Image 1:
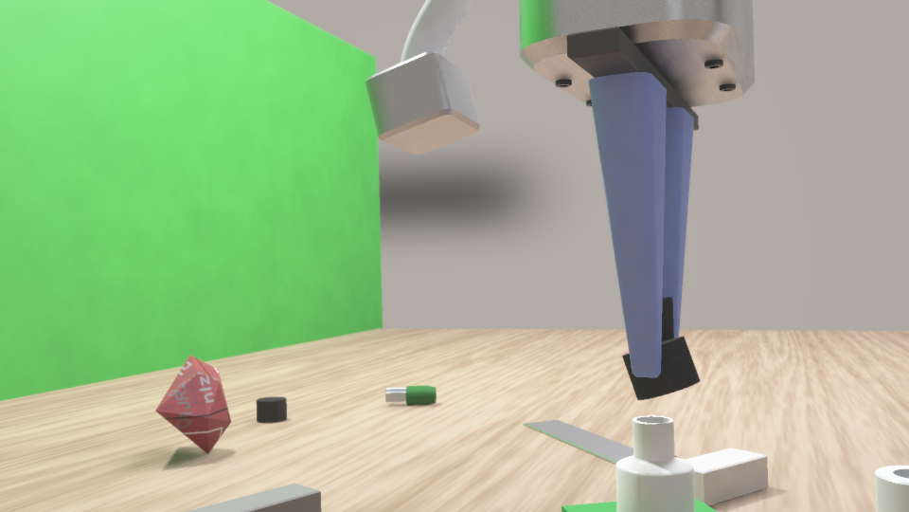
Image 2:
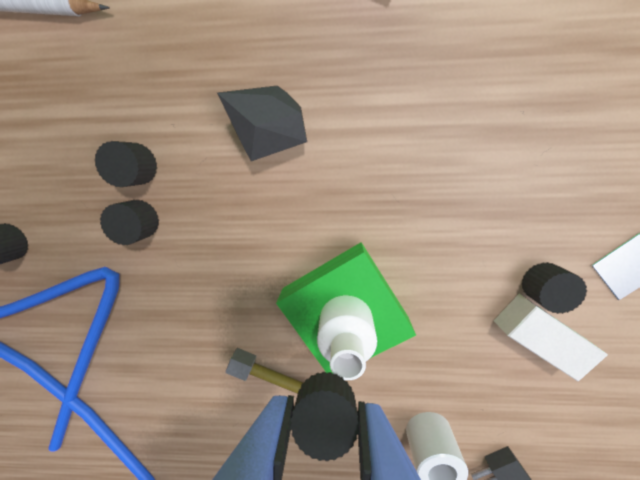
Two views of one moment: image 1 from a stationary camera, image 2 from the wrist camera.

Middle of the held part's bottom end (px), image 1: (668, 390)
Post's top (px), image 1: (653, 419)
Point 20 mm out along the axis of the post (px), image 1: (651, 356)
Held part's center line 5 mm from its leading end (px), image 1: (662, 374)
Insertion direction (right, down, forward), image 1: [0.03, 1.00, -0.01]
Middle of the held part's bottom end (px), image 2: (325, 401)
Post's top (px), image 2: (347, 365)
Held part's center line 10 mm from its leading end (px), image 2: (325, 417)
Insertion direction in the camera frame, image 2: [0.06, -0.26, 0.96]
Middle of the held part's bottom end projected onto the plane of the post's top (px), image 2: (327, 379)
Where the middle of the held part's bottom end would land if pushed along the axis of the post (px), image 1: (669, 425)
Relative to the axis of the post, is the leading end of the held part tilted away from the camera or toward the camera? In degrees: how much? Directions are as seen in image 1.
Toward, 3 degrees
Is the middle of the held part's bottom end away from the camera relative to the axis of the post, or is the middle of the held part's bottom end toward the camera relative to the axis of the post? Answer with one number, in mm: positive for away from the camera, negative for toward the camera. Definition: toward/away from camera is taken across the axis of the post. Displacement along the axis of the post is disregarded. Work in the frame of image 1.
-8.1
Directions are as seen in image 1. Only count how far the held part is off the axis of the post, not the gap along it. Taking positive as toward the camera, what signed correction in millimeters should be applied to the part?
-8.1 mm
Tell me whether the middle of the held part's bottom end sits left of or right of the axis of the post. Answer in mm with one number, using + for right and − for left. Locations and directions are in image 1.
+5.0
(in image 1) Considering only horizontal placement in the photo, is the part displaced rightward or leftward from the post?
It's displaced rightward.
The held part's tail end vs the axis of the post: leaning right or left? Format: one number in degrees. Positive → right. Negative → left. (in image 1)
-18
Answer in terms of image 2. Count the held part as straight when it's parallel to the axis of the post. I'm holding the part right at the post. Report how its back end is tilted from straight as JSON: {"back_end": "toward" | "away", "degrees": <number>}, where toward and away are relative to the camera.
{"back_end": "toward", "degrees": 18}
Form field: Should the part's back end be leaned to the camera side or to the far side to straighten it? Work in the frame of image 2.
The back end should be leaned 18° to the far side.
